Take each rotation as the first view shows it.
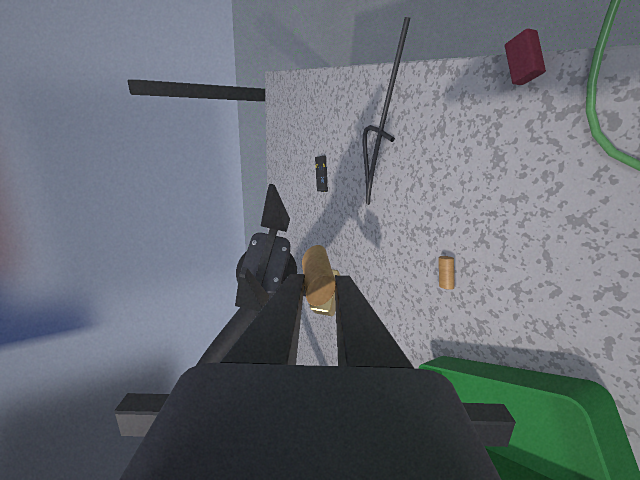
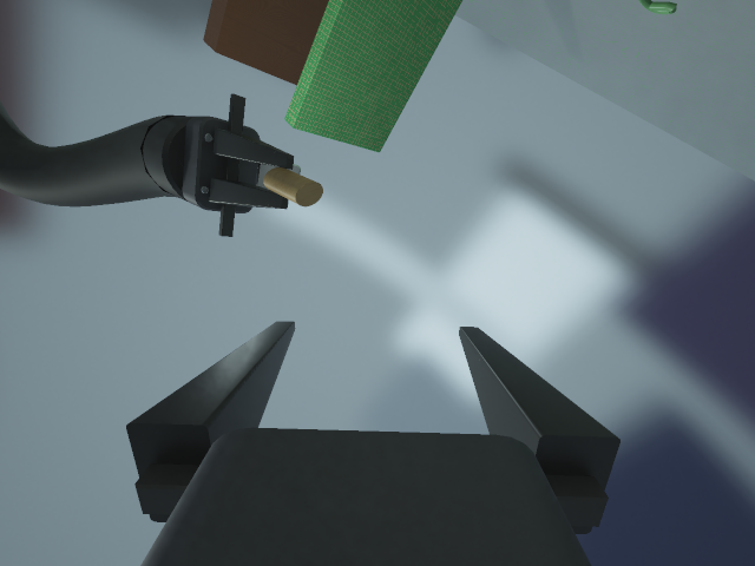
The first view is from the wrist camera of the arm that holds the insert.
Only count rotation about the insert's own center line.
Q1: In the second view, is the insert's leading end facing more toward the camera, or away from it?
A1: Toward
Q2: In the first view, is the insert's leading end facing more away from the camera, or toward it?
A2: Away
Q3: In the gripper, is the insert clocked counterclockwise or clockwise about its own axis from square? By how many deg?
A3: Clockwise, 26°
